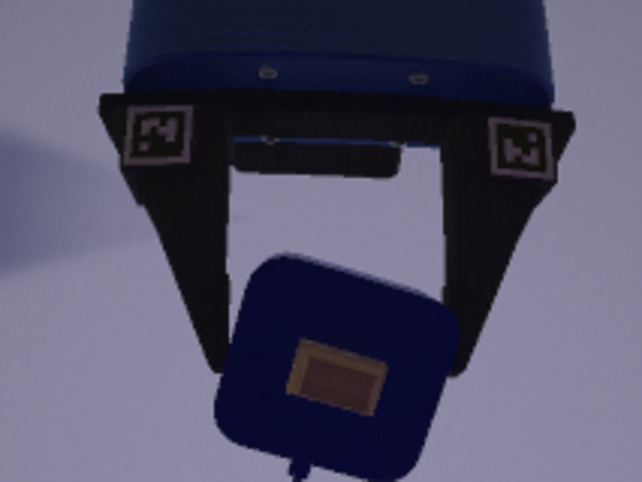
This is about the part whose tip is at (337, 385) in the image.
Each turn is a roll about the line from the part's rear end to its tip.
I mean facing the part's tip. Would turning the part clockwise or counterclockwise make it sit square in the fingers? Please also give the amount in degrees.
Counterclockwise, 15 degrees
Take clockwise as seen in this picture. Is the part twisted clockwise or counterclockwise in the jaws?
Clockwise
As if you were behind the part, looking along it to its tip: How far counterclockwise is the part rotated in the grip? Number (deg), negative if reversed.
15
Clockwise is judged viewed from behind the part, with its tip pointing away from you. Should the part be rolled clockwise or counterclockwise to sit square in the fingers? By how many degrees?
Clockwise, 15 degrees
